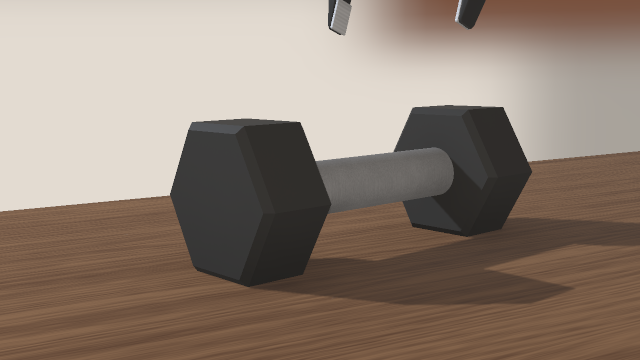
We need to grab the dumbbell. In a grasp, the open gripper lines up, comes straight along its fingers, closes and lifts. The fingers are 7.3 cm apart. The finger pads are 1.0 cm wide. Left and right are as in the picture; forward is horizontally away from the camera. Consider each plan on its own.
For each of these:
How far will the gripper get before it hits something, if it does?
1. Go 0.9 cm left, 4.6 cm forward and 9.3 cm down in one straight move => About 5.7 cm
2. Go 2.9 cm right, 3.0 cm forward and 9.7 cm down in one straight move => About 6.6 cm
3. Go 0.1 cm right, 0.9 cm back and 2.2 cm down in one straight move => All the way
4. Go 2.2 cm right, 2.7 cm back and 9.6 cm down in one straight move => About 7.9 cm
